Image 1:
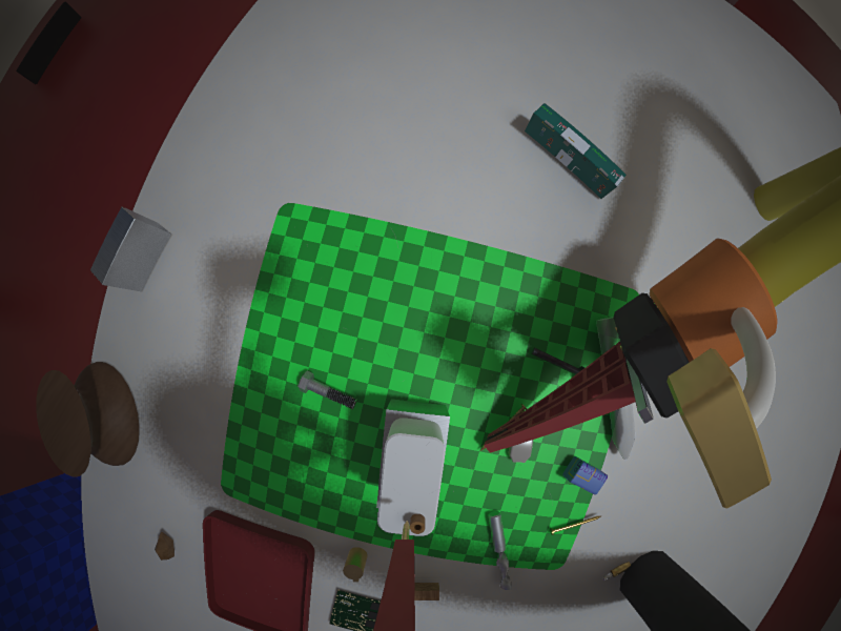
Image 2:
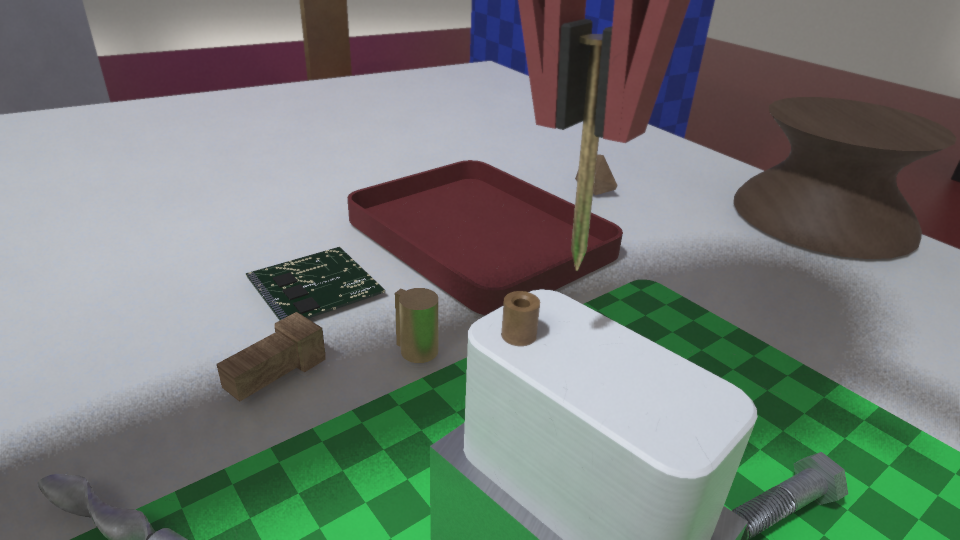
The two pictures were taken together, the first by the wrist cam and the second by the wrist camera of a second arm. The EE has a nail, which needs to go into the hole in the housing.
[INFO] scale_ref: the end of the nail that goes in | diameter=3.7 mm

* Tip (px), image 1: (407, 521)
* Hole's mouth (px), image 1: (417, 527)
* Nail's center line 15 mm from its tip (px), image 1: (405, 535)
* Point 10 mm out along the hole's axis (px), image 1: (417, 536)
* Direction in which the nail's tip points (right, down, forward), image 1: [0.03, 0.01, 1.00]
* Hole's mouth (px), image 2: (522, 301)
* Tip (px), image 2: (576, 270)
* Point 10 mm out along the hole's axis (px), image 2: (525, 266)
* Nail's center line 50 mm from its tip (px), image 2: (599, 44)
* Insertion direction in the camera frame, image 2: [-0.04, 0.85, 0.52]
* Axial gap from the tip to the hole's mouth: 10.9 mm
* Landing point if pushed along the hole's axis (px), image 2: (571, 308)
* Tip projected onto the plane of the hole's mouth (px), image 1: (407, 512)
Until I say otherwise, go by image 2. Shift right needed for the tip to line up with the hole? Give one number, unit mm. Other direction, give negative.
-12.1
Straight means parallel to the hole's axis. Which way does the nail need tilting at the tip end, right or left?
Left
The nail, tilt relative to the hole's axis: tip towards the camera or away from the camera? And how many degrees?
Towards, 3 deg
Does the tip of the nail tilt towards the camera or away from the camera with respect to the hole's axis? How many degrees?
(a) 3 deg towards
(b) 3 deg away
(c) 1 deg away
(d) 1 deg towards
a
